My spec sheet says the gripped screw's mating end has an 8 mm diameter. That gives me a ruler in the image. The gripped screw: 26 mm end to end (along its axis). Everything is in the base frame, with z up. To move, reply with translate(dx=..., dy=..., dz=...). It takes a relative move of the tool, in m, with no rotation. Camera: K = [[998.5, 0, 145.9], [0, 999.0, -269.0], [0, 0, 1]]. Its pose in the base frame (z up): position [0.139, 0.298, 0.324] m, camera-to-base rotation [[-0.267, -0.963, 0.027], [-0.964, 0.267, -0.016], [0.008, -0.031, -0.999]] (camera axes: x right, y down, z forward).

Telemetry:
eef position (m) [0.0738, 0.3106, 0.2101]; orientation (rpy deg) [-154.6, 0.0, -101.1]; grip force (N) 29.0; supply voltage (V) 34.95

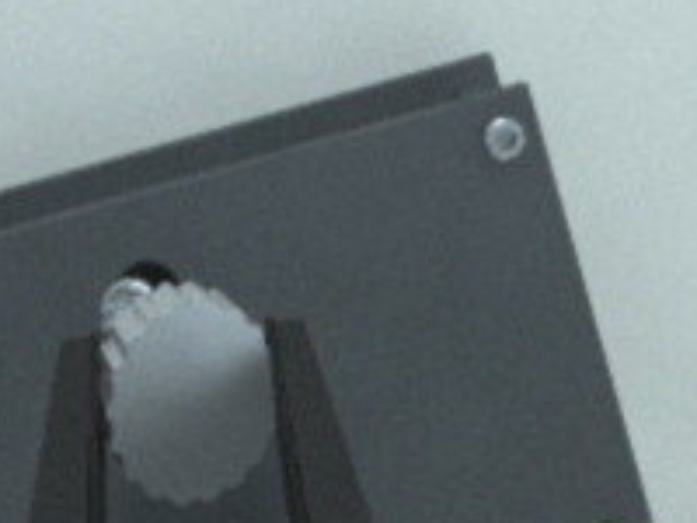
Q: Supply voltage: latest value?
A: 34.95 V

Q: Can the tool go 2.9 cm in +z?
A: translate(dx=0.0000, dy=0.0000, dz=0.0290)
